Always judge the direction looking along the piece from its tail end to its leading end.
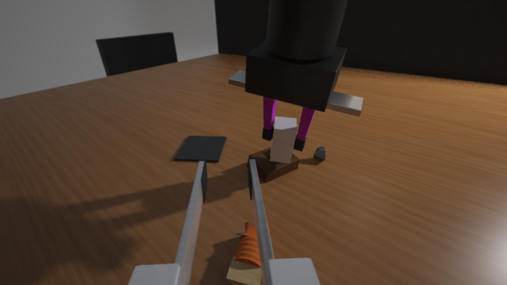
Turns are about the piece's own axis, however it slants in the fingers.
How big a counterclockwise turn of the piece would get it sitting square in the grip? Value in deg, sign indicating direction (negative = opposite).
-18
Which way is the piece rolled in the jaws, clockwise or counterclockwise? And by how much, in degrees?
counterclockwise, 18 degrees
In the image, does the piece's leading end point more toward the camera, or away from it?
away
